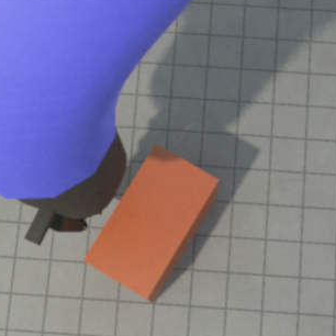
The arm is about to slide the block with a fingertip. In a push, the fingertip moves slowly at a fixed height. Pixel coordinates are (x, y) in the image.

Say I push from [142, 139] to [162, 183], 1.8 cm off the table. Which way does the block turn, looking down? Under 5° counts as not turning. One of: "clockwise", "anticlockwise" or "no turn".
clockwise
